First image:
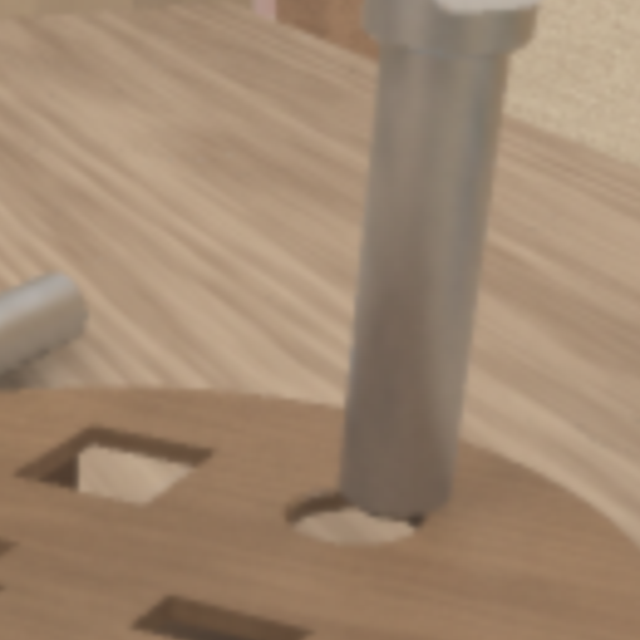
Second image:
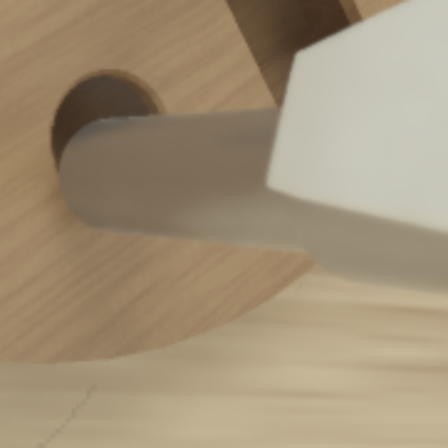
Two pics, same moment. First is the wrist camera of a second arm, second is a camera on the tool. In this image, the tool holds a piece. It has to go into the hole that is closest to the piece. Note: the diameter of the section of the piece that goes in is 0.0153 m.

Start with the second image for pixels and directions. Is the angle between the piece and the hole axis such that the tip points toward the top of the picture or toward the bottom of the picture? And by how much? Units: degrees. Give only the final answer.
0°
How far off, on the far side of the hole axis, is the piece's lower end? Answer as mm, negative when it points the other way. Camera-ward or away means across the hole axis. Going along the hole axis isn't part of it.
-2
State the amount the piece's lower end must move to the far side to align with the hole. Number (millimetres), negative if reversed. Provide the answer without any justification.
2
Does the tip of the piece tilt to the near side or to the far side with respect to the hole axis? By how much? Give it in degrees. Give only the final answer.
6° to the far side
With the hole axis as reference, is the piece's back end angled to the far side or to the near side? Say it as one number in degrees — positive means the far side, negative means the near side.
-6
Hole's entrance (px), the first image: (354, 514)
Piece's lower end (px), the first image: (393, 499)
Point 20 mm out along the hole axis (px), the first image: (359, 373)
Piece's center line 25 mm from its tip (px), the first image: (412, 327)
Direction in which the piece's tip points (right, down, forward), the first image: [-0.03, 0.84, 0.54]
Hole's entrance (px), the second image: (112, 138)
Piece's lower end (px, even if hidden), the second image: (107, 174)
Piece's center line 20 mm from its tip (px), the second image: (174, 176)
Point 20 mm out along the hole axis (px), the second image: (193, 136)
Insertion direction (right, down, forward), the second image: [-0.65, 0.00, 0.76]
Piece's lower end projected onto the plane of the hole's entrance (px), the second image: (101, 174)
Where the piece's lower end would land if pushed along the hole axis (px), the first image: (392, 511)
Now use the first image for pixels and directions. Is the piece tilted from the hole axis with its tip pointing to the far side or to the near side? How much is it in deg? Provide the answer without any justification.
5° to the far side
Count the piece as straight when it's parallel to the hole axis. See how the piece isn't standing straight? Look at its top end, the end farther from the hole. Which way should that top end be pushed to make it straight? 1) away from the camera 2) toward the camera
1
